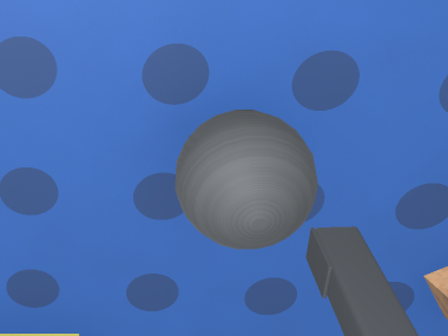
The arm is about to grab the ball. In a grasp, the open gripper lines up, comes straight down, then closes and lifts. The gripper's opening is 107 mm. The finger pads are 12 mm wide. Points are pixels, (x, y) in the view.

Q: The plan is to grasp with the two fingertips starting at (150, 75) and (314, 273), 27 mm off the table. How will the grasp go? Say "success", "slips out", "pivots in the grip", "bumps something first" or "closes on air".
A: success
